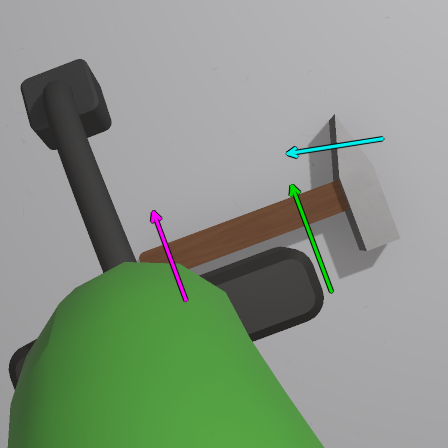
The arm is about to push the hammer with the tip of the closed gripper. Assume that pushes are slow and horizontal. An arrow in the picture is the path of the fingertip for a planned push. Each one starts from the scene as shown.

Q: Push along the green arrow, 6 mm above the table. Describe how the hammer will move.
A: It slides, and turns clockwise by about 40° (seen from above).

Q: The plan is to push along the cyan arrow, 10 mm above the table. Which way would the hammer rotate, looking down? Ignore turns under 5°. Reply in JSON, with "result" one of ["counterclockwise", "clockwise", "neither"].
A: {"result": "counterclockwise"}
